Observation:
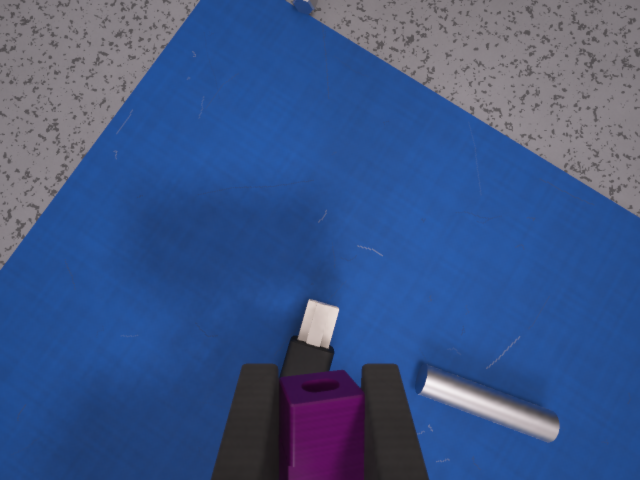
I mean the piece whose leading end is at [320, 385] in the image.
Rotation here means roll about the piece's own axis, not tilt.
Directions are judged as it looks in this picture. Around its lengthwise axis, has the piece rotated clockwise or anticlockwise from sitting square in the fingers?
Anticlockwise
